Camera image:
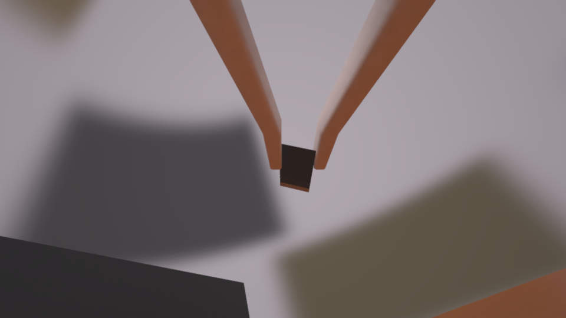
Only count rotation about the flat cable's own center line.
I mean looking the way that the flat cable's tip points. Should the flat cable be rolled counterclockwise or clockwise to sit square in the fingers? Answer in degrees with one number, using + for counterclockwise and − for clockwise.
15.2
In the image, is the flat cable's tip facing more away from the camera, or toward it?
Away
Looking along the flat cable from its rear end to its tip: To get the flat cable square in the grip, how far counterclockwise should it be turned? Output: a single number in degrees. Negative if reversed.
15.2
